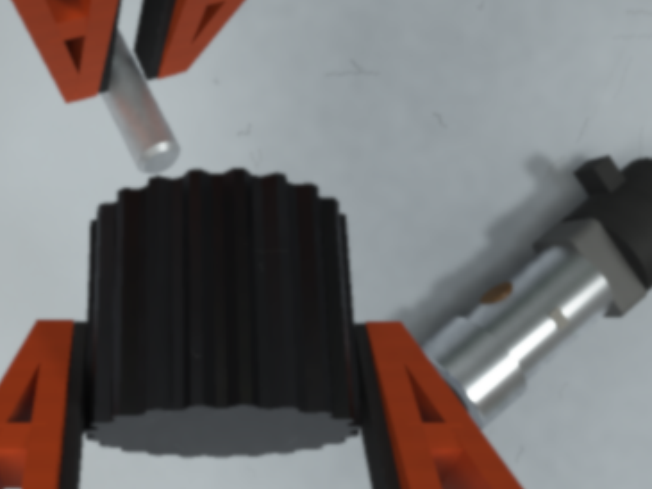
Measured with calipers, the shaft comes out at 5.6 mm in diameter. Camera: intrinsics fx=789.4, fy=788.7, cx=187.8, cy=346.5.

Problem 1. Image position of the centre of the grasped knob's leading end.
[217, 232]
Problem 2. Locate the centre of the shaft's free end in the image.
[161, 162]
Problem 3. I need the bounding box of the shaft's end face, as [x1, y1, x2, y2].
[144, 150, 177, 173]
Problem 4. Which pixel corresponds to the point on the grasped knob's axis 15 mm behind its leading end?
[220, 360]
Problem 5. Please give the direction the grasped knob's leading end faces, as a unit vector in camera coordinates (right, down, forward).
[-0.01, -0.96, 0.29]
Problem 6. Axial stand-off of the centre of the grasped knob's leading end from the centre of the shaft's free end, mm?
11.3 mm
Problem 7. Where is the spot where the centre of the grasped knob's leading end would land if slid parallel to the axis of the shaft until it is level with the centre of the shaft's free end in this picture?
[176, 152]
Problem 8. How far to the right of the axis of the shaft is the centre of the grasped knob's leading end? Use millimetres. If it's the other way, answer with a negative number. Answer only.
2.1
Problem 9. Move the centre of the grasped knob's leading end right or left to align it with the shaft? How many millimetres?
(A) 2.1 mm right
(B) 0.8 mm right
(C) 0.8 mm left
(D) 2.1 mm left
D
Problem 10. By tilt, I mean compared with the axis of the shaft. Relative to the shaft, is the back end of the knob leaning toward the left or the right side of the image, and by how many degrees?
Toward the left side, 24 degrees
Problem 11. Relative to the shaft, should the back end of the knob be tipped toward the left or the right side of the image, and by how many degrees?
Toward the right side, 24 degrees
